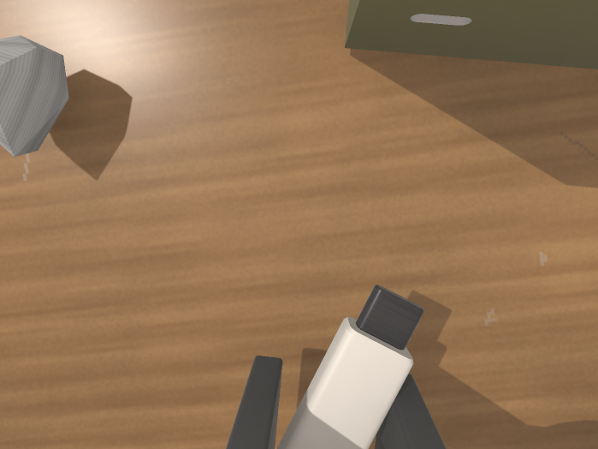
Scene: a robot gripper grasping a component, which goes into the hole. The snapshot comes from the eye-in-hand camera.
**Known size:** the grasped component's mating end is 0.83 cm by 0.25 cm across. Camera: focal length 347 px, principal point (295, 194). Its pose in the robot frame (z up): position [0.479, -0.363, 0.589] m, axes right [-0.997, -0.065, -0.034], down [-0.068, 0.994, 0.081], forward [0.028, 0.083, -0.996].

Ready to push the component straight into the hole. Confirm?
Not yet. Tilt the component's tail end 19° right and 9° away from the camera, pivoting on its tip. Shift the component 1 mm right. Then guide it straight in.
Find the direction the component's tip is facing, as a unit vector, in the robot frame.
[-0.39, -0.92, -0.05]
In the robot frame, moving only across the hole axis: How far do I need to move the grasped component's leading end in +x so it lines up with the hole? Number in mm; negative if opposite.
-1
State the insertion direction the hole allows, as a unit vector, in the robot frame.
[-0.03, -1.00, 0.00]
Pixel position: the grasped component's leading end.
(400, 296)
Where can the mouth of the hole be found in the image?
(440, 19)
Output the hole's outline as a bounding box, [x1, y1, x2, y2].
[410, 13, 471, 25]
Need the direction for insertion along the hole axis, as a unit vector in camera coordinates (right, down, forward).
[0.09, -0.99, -0.08]
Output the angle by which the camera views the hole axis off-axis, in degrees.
68°
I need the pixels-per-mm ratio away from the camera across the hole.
3.0
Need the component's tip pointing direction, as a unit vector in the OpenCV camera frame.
[0.45, -0.89, -0.04]
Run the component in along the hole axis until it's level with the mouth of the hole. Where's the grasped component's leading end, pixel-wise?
(433, 18)
